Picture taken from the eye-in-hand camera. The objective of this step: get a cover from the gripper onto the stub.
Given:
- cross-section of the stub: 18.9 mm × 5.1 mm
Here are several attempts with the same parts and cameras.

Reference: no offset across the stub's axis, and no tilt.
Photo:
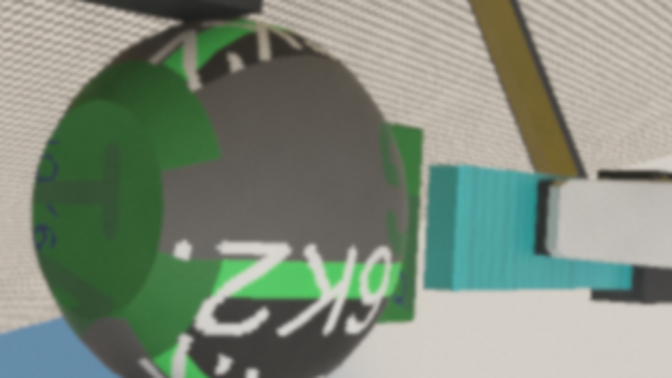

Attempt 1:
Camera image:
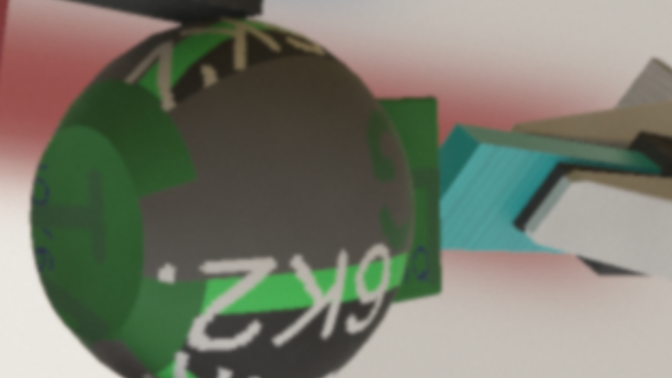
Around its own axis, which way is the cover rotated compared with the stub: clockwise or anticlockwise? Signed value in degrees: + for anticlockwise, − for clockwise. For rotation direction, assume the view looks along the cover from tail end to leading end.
37.0

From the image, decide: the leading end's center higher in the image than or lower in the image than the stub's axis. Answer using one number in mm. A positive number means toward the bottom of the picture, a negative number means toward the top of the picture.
1.6

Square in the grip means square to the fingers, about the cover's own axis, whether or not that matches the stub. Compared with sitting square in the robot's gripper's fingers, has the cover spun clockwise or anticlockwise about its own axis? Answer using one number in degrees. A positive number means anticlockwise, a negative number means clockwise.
-0.4
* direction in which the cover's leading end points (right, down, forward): [0.78, -0.13, 0.61]

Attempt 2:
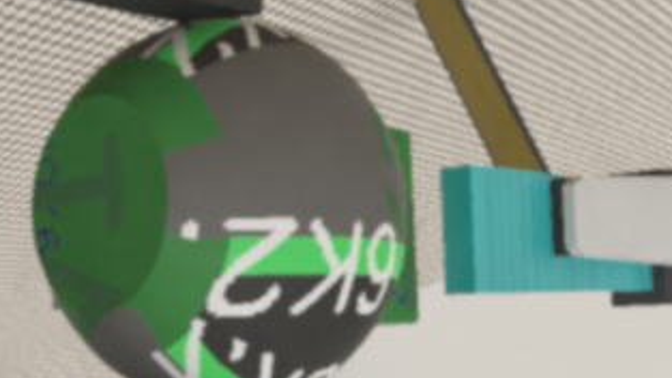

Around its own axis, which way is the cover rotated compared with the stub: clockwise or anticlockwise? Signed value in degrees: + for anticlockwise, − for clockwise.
1.3

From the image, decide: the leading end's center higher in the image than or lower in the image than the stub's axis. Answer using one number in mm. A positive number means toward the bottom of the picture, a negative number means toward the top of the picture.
0.6

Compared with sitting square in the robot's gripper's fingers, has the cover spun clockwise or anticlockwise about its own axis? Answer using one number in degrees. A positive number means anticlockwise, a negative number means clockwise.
7.2
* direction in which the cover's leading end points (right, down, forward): [0.70, 0.01, 0.71]
